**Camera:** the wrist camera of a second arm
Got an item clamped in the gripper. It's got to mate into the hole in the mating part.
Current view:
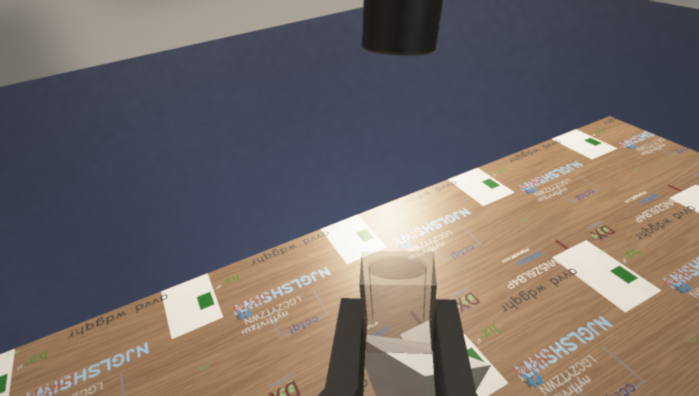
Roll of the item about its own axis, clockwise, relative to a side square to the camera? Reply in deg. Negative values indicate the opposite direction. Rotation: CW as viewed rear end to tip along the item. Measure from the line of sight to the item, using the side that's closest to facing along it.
-3

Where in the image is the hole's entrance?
(397, 267)

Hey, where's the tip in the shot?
(398, 51)

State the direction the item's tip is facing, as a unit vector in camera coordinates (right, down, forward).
[-0.02, 0.77, 0.63]

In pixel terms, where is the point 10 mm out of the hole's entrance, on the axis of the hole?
(397, 239)

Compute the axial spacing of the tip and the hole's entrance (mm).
56.5

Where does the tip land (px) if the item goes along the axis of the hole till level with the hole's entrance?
(399, 267)

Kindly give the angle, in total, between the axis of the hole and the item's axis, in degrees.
6
